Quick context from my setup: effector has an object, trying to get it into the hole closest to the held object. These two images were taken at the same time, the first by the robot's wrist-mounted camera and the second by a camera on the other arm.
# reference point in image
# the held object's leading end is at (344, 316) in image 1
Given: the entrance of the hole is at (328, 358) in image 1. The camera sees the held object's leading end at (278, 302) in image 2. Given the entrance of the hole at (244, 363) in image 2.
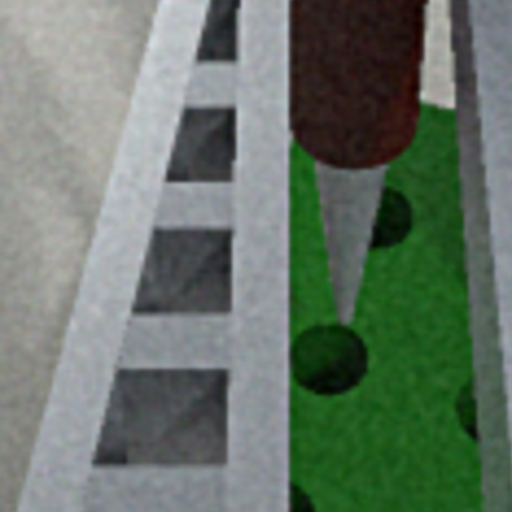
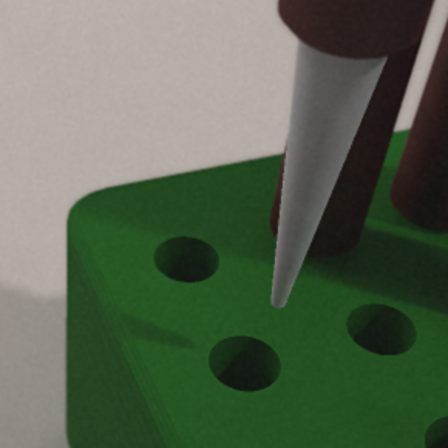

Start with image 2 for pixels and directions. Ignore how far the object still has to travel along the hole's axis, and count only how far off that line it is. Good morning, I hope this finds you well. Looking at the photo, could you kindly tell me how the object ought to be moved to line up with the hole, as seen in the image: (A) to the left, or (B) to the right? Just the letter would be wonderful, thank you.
A
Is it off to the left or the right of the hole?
right
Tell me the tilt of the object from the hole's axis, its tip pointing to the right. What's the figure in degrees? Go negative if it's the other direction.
0
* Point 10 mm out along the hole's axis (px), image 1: (329, 307)
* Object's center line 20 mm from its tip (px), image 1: (349, 204)
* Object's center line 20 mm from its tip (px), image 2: (315, 155)
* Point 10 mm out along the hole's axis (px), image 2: (257, 304)
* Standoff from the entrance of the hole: 11 mm
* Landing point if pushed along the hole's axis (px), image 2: (262, 365)
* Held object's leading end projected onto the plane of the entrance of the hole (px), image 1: (342, 372)
